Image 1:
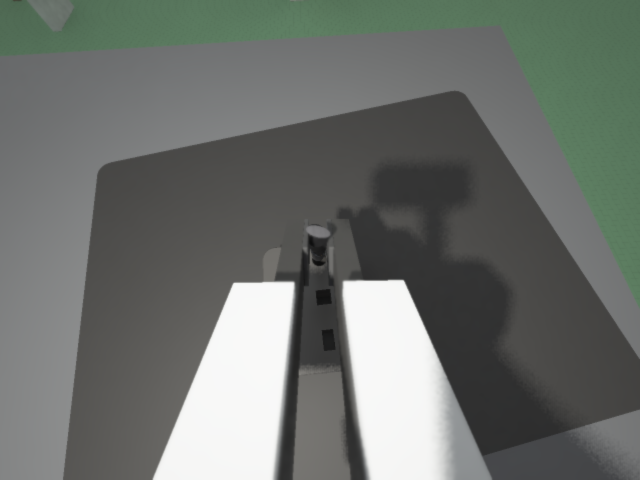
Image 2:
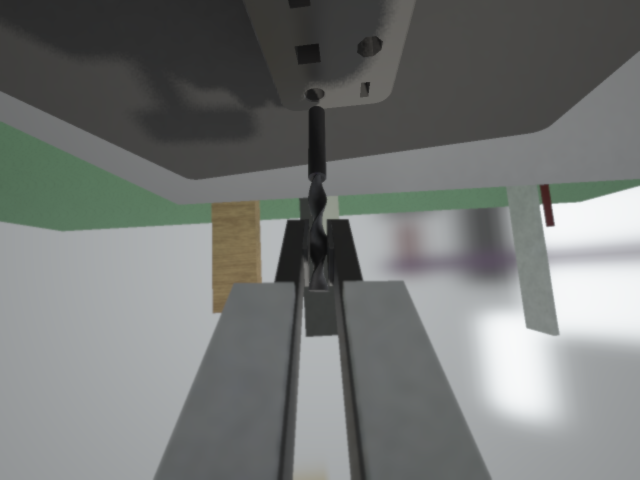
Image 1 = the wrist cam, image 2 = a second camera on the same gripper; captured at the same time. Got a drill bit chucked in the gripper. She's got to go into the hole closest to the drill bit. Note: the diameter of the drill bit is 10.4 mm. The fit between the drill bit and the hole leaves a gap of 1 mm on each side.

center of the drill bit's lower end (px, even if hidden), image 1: (318, 254)
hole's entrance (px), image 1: (319, 258)
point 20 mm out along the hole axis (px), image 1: (318, 250)
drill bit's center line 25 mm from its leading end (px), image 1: (318, 252)
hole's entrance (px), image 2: (314, 95)
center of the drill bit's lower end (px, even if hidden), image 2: (316, 111)
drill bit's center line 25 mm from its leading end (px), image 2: (316, 142)
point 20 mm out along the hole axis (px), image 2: (316, 124)
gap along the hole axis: 11.3 mm
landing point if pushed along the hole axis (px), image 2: (315, 94)
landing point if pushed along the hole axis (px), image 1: (318, 259)

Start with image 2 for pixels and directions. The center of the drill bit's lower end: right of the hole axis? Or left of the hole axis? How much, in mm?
0.5 mm right

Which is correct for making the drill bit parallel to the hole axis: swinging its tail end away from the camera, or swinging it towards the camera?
away

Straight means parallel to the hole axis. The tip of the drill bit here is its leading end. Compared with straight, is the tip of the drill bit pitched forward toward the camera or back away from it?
The tip is pitched back away from the camera.

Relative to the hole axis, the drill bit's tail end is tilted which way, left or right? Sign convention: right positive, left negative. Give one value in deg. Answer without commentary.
-2

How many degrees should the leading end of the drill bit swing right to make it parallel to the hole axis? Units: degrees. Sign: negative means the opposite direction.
-2
